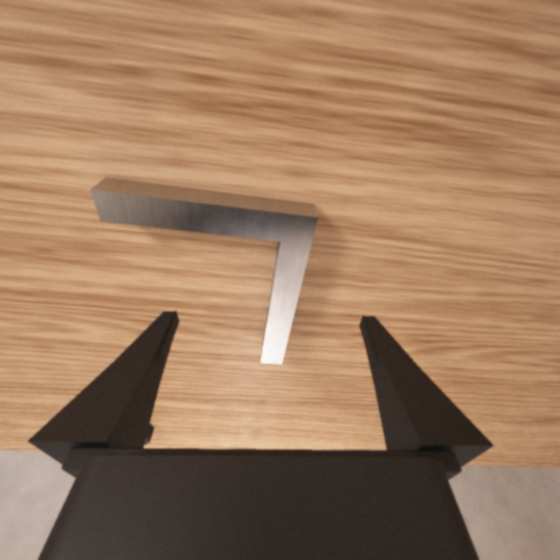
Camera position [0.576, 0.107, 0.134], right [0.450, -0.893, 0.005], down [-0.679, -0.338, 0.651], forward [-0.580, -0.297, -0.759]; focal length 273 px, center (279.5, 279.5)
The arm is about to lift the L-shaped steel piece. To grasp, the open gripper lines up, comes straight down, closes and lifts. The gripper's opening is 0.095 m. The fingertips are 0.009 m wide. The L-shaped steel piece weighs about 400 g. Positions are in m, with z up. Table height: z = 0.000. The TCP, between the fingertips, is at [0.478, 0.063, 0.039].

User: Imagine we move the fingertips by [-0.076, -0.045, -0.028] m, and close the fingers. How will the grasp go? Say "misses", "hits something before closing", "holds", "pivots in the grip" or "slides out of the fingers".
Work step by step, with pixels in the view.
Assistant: Open fingertips: [222, 363] and [340, 365]
Their height above the table: 0.011 m
Way in: clear.
Between the pads: nothing. They close 0.003 m to the side of it.
Answer: misses
